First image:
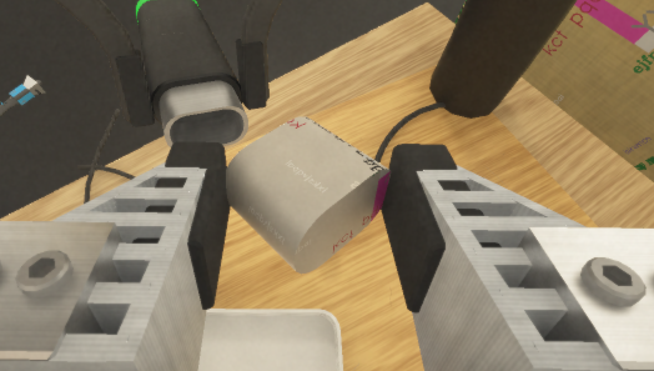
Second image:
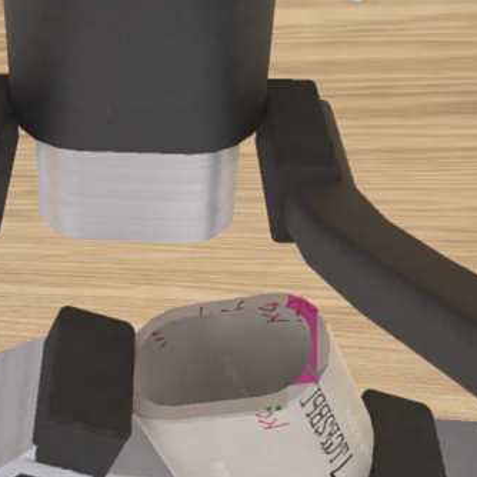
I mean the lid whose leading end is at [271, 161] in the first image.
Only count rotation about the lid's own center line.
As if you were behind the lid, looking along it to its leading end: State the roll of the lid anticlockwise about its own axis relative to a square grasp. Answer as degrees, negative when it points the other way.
+4
